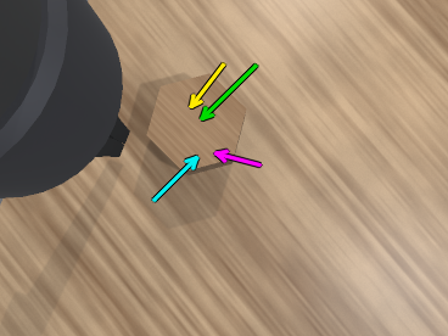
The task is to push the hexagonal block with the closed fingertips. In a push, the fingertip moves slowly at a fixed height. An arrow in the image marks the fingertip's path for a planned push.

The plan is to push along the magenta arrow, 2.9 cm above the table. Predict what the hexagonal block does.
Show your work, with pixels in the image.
The push goes from [259, 165] to [216, 153].
In the image, it goes mostly left.
The center of mass is at [198, 127].
The push's line passes below the center of mass.
Pushing left, below the center of mass, turns it clockwise.
Answer: It slides, and turns clockwise by about 10° (seen from above).
